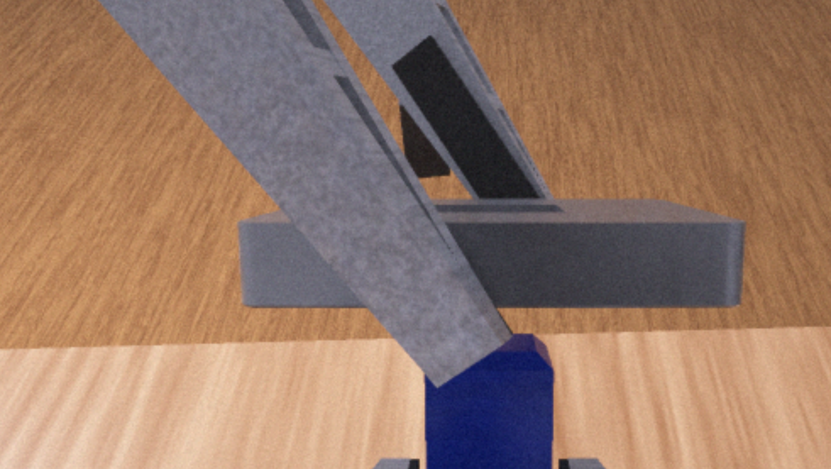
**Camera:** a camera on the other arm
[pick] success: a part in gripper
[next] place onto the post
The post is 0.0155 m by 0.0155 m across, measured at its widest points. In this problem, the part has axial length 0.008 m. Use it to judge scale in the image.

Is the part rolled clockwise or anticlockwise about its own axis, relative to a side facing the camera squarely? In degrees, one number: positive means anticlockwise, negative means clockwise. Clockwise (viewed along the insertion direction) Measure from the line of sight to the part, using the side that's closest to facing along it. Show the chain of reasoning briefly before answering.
Across its leading end, its midline runs from (288, 276) to (693, 276)
Square to the camera, that would run from (288, 276) to (693, 276)
So it's rolled about 0°
Answer: 0
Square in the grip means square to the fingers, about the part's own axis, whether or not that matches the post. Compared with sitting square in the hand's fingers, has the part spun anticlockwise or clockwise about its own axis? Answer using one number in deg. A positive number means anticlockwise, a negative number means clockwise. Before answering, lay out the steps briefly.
Across its leading end, its midline runs from (288, 276) to (693, 276)
Square in the fingers, that would run from (302, 271) to (698, 282)
So it's rolled about 13° anticlockwise
Answer: 13
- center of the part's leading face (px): (491, 276)
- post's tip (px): (489, 341)
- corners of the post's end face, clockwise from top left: (445, 333), (532, 333), (536, 351), (441, 351)
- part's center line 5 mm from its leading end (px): (491, 236)
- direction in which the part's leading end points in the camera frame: [0.00, 0.98, 0.21]
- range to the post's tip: 12.1 cm
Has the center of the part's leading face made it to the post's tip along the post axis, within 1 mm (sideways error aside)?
no
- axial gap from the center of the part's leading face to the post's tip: 8.3 mm
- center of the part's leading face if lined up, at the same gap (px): (489, 276)
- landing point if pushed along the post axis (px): (491, 341)
